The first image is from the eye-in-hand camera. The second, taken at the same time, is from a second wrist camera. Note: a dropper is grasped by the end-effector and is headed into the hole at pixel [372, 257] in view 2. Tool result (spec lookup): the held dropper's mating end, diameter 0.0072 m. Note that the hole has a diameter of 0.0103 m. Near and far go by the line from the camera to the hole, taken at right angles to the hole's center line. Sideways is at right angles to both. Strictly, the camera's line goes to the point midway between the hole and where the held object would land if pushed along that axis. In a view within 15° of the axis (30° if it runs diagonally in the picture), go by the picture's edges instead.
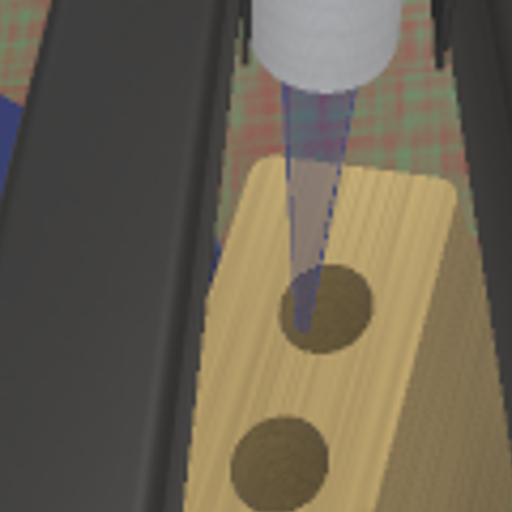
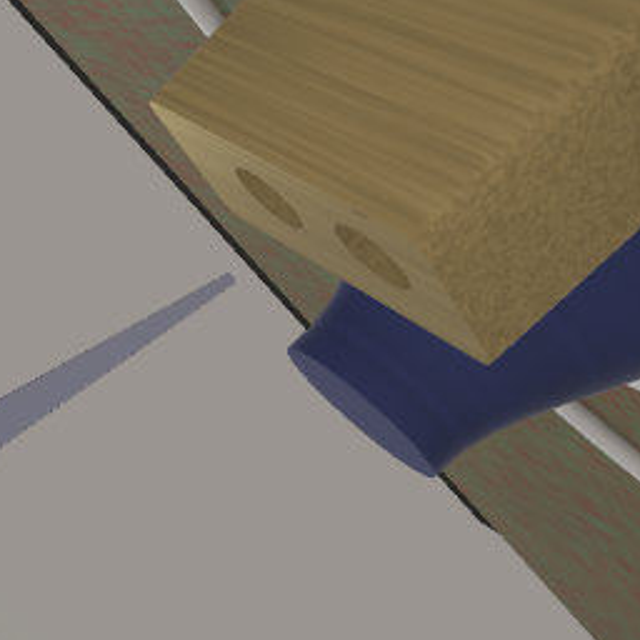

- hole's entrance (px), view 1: (279, 464)
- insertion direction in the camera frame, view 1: [0.26, 0.64, 0.73]
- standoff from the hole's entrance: 9.8 mm
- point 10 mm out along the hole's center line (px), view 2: (297, 329)
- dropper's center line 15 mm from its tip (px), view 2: (114, 350)
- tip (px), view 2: (231, 277)
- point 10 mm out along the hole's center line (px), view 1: (253, 422)

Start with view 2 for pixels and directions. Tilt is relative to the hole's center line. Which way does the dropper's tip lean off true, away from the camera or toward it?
Away

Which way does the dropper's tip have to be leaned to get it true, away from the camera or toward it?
Toward
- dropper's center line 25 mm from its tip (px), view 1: (311, 195)

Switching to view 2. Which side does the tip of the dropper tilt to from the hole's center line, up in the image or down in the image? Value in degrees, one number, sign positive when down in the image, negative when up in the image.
13.8

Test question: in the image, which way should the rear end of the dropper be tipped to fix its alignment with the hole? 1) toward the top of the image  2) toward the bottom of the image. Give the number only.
2
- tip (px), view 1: (302, 326)
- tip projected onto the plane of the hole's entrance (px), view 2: (299, 210)
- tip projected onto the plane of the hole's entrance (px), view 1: (325, 369)

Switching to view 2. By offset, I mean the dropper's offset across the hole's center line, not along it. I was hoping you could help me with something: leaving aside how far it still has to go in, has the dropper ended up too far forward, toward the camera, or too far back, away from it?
back

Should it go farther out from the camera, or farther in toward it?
Farther in toward the camera, 5.8 mm.

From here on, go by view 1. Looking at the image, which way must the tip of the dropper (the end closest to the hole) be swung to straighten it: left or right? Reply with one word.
right
